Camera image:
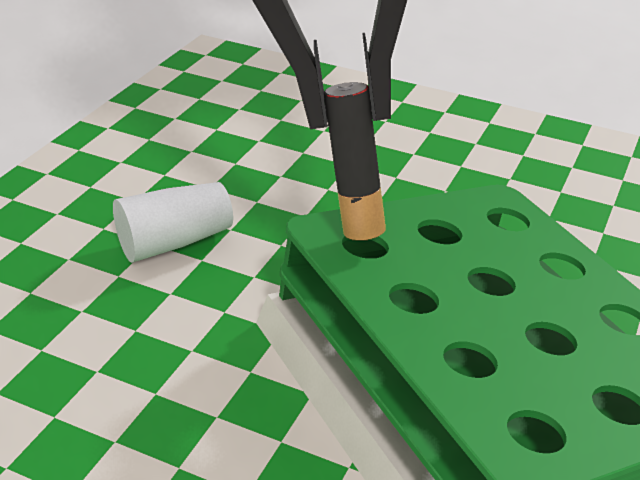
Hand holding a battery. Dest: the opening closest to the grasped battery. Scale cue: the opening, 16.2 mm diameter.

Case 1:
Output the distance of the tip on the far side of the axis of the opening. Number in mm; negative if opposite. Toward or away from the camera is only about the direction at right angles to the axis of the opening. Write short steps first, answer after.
Tip at x=364, y=231, opening at x=365, y=245
Gap along the axis ≈ 5.9 mm
Pushed straight in, it lands at x=361, y=245
Its miss has a component of 1.6 px towards the camera
Scale that way ≈ 1.58 px/mm
Offset = 1.6 / 1.58 = 1.0 mm
Final answer: -1.0

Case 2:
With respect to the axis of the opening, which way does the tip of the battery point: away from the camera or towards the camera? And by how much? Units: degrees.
Towards, 5°

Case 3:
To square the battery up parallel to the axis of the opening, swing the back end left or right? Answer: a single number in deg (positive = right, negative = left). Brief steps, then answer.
Tip at x=364, y=231
50 mm back along its center line: x=345, y=88
If it were straight, that would be at x=391, y=95
The difference has a component of 46.4 px left
At about 3.22 px/mm, that's 46.4 / 3.22 = 14.4 mm
Its back end leans asin(14.4 / 50) = 17° that way, so its tip points right
Final answer: 17

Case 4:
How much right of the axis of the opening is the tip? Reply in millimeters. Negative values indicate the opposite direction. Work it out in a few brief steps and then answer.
Tip at x=364, y=231, opening at x=365, y=245
Gap along the axis ≈ 5.9 mm
Pushed straight in, it lands at x=361, y=245
Its miss has a component of 3.3 px left
Scale that way ≈ 2.95 px/mm
Offset = 3.3 / 2.95 = 1.1 mm
Final answer: -1.1

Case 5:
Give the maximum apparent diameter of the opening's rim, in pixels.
48 px

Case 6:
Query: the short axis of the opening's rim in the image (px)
25 px

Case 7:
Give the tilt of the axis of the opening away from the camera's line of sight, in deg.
58°

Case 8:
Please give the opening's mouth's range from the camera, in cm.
32.0 cm

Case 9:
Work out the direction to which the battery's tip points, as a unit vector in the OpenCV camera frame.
[0.14, 0.89, 0.43]
